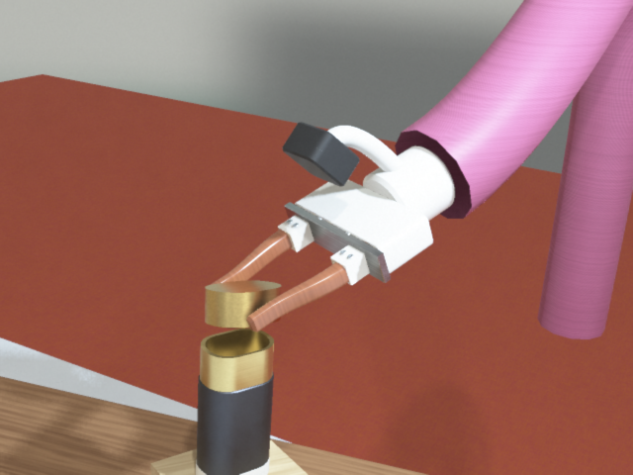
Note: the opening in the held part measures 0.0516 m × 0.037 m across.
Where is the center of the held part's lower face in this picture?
x=243, y=320
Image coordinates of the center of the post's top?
x=237, y=342
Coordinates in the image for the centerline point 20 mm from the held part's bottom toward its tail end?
x=243, y=291
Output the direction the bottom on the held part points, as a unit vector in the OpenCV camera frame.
[-0.02, 0.99, 0.11]
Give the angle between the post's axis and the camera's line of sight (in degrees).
62 deg
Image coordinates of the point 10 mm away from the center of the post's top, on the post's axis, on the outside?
x=238, y=329
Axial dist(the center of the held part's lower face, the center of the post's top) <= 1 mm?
no
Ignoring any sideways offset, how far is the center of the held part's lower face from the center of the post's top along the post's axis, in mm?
12.1 mm
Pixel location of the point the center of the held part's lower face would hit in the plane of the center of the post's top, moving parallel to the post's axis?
x=242, y=336
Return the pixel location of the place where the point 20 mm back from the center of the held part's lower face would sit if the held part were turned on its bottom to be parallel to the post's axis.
x=244, y=293
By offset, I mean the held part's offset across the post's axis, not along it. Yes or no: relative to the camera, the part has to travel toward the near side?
Yes
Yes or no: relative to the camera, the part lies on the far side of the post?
Yes
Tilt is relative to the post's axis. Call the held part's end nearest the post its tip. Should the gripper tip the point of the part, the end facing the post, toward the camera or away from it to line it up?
Away from it
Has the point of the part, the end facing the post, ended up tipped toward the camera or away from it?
Toward the camera
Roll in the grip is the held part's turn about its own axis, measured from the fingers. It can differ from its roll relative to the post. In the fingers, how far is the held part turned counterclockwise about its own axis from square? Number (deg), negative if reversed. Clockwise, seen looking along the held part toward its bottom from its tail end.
15
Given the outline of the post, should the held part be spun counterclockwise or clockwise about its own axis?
clockwise
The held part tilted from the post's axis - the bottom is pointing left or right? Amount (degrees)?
right, 1 deg
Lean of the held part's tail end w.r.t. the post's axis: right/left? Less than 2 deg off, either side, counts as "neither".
neither
